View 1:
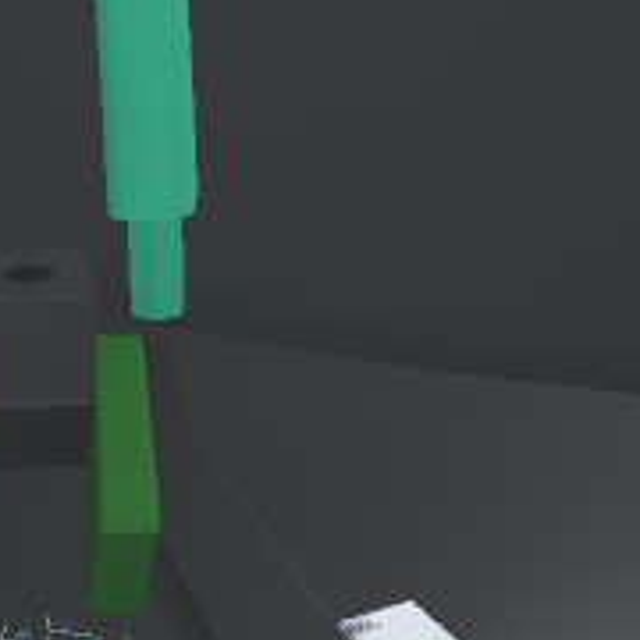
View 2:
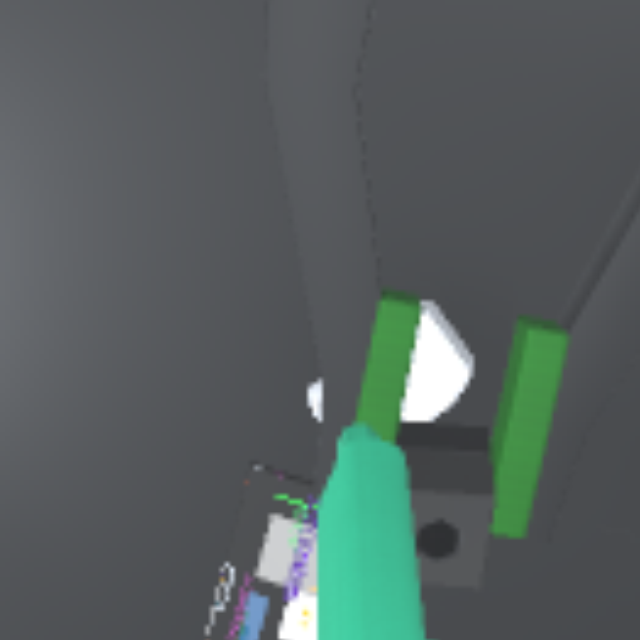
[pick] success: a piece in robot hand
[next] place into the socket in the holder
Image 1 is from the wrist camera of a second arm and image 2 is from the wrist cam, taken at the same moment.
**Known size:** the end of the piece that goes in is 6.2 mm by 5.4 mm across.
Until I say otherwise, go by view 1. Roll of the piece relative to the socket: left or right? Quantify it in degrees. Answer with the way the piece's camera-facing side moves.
Hard to tell from this view: somewhere between 38° left and 9° left. A closer look or another angle would help.
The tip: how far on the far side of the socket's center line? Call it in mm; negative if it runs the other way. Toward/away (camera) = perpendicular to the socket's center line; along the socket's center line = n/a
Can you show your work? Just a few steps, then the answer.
View 1: tip at [158, 311], socket at [27, 272]
View 2: tip at [359, 439], socket at [438, 540]
Let g be the gap along the axis, d the offset away from view 1's camera, and s the offset to the right in view 1
s ≈ 14.8 mm
In view 1 it looks -4.3 mm out along the axis: 0.93 g + 0.38 d - 0.02 s = -4.3
In view 2 it looks -14.3 mm out along the axis: 0.5 g + 0.83 d - 0.26 s = -14.3
Solving: g = 1.1 mm, d = -13.3 mm
=> -13.3
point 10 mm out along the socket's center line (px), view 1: [27, 193]
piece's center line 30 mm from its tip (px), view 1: [144, 30]
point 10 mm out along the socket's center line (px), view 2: [439, 577]
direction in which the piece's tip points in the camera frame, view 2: [0.02, -0.44, 0.90]
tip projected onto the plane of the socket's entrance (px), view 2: [359, 436]
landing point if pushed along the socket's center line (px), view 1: [157, 321]
